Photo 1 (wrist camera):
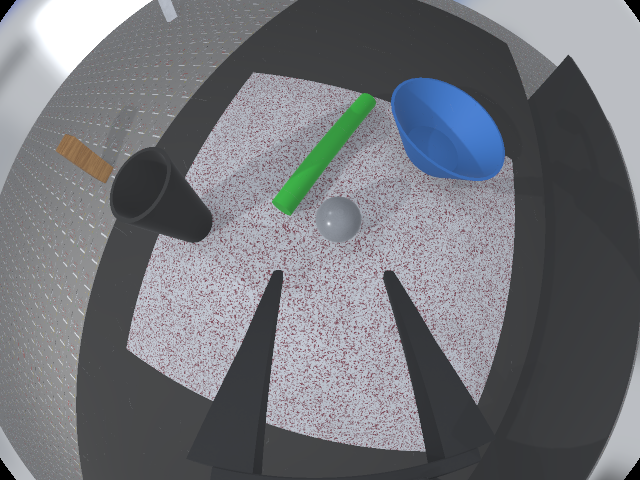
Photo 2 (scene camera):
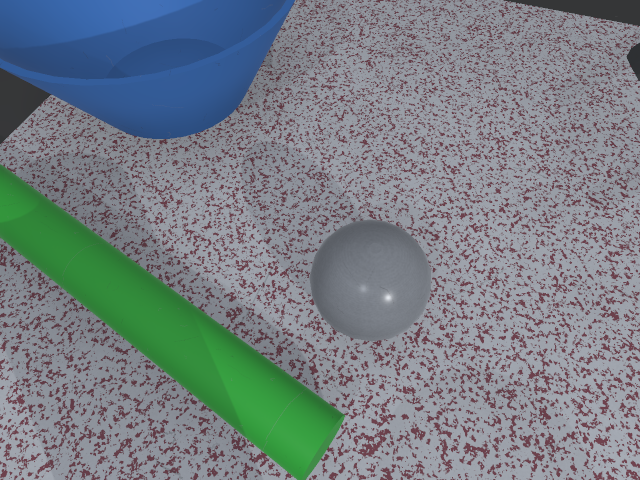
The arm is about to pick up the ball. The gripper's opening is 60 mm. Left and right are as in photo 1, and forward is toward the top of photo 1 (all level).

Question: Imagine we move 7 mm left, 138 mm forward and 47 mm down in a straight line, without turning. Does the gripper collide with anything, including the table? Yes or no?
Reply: No
